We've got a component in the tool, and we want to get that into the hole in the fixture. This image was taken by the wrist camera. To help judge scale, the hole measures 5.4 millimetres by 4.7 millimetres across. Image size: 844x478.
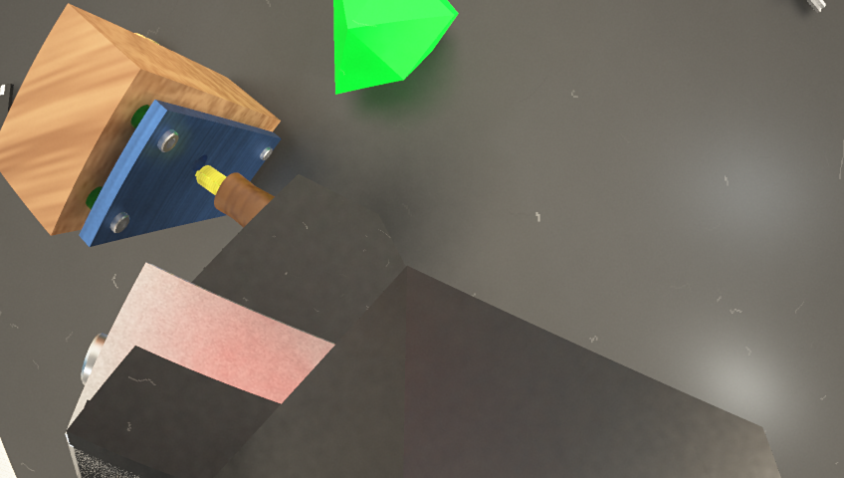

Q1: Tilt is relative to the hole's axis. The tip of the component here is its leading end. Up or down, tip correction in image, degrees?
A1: Up 5°
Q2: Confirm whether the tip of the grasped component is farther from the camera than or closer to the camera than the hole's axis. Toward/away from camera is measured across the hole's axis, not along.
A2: closer
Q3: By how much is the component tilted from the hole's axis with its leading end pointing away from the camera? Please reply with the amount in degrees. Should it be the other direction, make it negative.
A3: +15
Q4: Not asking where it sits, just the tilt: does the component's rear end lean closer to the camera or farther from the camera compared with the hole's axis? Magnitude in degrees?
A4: closer, 15°
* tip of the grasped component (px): (204, 174)
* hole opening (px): (200, 163)
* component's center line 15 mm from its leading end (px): (253, 209)
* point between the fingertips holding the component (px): (316, 228)
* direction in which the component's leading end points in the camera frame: [-0.84, -0.52, 0.15]
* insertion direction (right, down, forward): [-0.77, -0.63, -0.08]
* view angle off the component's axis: 54°
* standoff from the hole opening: 4.2 mm
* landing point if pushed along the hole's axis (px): (190, 162)
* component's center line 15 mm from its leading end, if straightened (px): (255, 218)
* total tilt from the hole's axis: 16°
